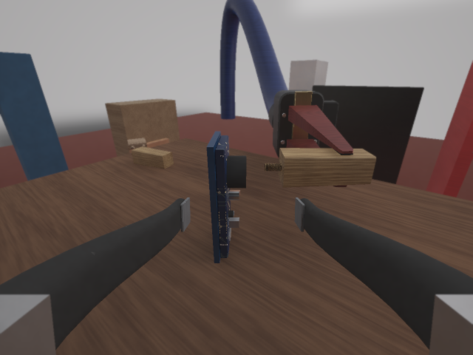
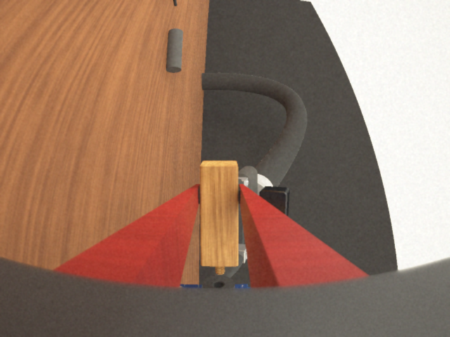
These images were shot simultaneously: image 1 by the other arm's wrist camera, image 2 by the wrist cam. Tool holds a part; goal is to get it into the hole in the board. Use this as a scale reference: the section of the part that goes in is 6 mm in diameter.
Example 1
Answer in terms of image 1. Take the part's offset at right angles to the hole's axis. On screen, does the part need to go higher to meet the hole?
No

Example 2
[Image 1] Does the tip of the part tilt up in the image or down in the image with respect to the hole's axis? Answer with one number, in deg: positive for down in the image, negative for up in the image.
+1

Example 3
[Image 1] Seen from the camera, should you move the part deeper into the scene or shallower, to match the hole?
Shallower

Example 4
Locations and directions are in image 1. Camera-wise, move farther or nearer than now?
Nearer
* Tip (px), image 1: x=264, y=167
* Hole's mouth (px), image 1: x=246, y=171
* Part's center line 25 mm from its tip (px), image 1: x=299, y=166
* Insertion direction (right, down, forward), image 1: [-1.00, 0.00, 0.01]
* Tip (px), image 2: x=220, y=272
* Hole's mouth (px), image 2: x=218, y=284
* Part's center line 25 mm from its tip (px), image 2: x=219, y=238
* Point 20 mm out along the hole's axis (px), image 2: x=217, y=260
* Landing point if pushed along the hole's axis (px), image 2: x=220, y=288
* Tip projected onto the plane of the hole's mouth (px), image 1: x=246, y=167
